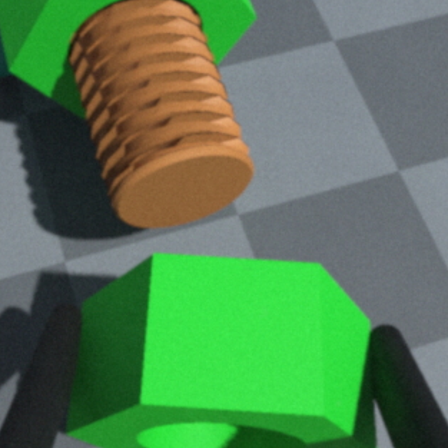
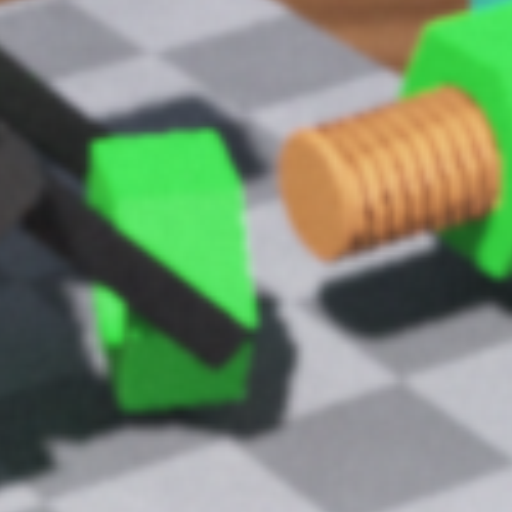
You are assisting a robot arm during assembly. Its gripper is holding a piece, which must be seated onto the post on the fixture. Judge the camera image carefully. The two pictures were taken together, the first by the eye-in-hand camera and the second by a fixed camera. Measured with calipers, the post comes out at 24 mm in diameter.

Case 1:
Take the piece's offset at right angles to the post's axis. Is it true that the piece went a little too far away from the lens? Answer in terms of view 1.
Yes
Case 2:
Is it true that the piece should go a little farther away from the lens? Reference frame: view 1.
No
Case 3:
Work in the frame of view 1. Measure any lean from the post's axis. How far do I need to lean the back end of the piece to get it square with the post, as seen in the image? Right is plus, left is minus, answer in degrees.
18.9°
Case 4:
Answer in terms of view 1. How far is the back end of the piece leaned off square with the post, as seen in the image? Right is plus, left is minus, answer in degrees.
-18.9°
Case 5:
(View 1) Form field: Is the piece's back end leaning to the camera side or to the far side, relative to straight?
The back end leans 5.6° to the camera side.
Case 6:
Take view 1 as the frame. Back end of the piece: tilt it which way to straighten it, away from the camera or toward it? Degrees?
Away from the camera, 5.6°
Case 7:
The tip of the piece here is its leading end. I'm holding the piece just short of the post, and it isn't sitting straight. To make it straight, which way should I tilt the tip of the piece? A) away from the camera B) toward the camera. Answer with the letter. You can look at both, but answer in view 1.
B
